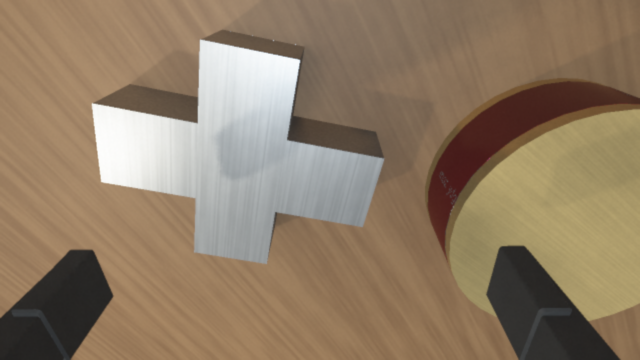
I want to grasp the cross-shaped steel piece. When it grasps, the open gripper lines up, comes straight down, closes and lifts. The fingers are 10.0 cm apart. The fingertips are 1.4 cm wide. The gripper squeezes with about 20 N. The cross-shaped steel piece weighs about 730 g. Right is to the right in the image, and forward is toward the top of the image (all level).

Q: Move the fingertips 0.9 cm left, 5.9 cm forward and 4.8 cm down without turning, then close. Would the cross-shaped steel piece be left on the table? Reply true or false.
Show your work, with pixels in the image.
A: Open fingertips: (106, 12) and (442, 1)
Their height above the table: 1.1 cm
Way in: clear.
The fingers overlap it by 1.2 cm from their tips.
They meet a corner or a slope.
That's too steep for friction to hold.
Answer: true

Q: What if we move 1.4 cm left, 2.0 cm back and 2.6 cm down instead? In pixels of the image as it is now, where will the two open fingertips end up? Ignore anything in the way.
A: (124, 262) and (406, 260)

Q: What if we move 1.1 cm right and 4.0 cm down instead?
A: (195, 194) and (476, 190)

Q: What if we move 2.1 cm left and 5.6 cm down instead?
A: (130, 172) and (380, 168)

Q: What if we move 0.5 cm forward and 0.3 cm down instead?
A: (106, 250) and (491, 247)
